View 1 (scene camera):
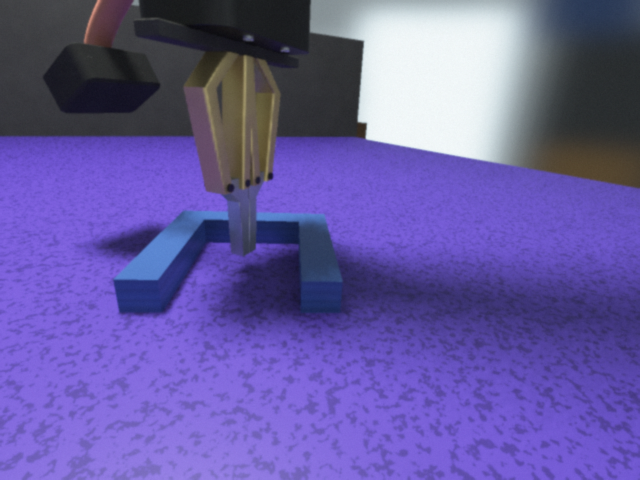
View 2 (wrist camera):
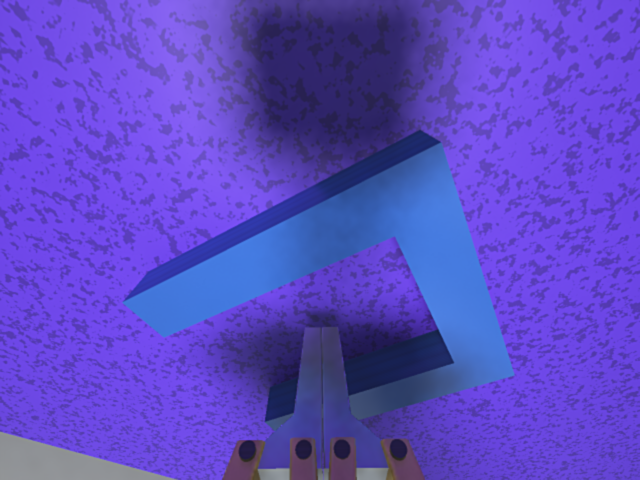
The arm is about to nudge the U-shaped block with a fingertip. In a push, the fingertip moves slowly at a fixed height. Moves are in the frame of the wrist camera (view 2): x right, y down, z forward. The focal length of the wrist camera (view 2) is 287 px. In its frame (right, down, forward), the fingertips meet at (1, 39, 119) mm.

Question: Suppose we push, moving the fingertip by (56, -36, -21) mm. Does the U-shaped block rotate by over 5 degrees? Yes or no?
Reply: No
